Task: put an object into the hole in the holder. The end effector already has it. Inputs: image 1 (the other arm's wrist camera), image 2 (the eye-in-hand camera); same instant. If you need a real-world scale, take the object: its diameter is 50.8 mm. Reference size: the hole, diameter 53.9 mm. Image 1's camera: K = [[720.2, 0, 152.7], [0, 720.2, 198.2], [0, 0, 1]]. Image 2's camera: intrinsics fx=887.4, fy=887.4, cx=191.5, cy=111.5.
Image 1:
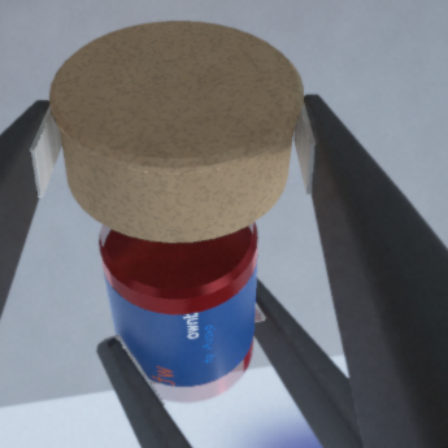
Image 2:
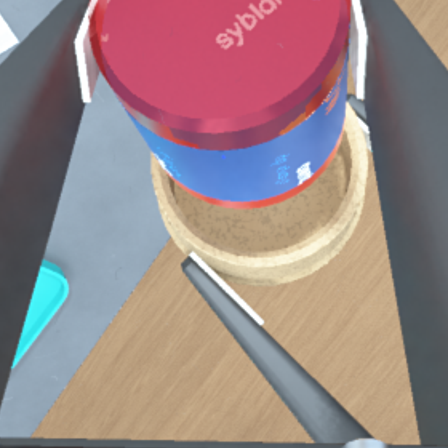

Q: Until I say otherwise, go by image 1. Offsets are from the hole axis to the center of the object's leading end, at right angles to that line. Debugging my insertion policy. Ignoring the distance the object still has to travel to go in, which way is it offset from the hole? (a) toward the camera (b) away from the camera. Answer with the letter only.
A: b
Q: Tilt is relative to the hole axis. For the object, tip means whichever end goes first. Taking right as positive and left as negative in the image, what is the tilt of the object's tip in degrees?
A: -2.5°
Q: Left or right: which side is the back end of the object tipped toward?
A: Right
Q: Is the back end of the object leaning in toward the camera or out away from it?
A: away
